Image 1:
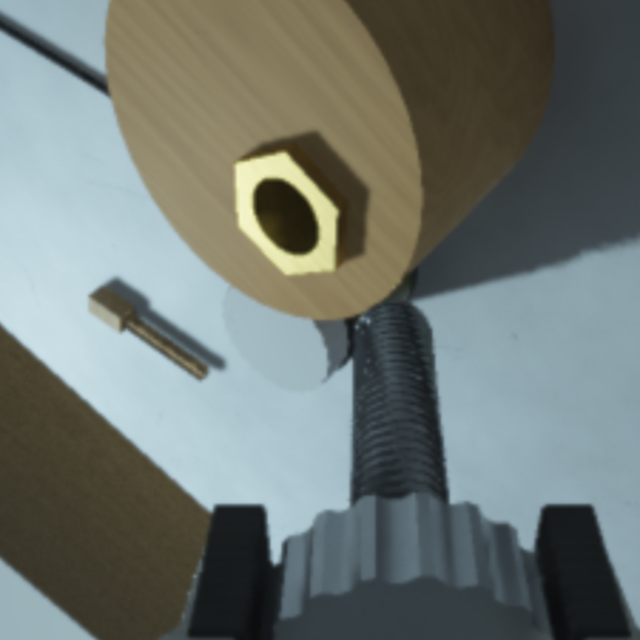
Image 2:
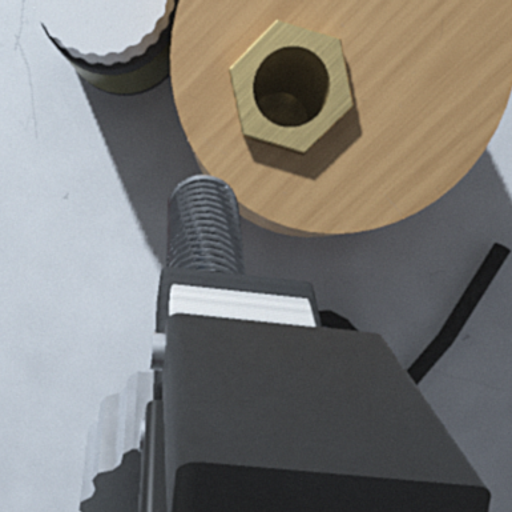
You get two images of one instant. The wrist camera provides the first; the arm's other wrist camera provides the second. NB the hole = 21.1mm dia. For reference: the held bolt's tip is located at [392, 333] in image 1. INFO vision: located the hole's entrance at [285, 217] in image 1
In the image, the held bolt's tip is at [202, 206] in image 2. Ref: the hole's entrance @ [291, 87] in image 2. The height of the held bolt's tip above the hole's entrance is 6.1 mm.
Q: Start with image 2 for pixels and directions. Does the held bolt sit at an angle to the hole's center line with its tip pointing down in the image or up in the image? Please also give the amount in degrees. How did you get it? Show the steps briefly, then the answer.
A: Tip at [202, 206]
20 mm back along its center line: [204, 246]
If it were straight, that would be at [199, 201]
The difference has a component of 43.9 px down in the image
At about 4.05 px/mm, that's 43.9 / 4.05 = 10.8 mm
Its rear end leans asin(10.8 / 20) = 33° that way, so its tip points up in the image
Final answer: 33° up

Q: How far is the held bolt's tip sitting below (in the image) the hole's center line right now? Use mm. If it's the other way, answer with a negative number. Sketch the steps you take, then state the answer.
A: Tip at [202, 206], hole at [291, 87]
Gap along the axis ≈ 6.1 mm
Pushed straight in, it lands at [203, 207]
Its miss has a component of 119.4 px down in the image
Scale that way ≈ 3.76 px/mm
Offset = 119.4 / 3.76 = 31.8 mm
Final answer: 31.8

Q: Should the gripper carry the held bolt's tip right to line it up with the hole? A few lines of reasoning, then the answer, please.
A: Tip at [202, 206], hole at [291, 87]
Gap along the axis ≈ 6.1 mm
Pushed straight in, it lands at [203, 207]
Its miss has a component of 85.6 px left
Scale that way ≈ 3.6 px/mm
Offset = 85.6 / 3.6 = 23.8 mm
Final answer: yes
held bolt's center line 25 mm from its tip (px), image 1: [395, 388]
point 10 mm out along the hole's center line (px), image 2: [294, 79]
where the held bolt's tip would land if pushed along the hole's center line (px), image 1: [405, 320]

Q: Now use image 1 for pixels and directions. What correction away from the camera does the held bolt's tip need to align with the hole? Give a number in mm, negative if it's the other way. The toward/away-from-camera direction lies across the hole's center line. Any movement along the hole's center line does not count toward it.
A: 8.9

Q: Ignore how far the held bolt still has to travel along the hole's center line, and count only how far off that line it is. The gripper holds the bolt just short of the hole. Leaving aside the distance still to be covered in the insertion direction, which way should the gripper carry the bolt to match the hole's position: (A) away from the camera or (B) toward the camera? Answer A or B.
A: A
